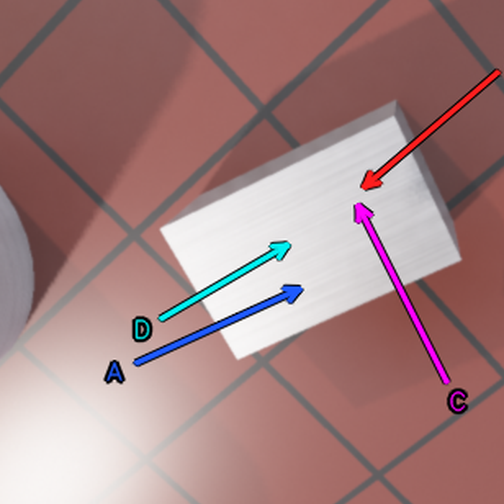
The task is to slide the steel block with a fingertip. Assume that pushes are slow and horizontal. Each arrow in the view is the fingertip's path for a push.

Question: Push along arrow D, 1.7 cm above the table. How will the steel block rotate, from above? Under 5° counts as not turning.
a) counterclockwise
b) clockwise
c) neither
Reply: c
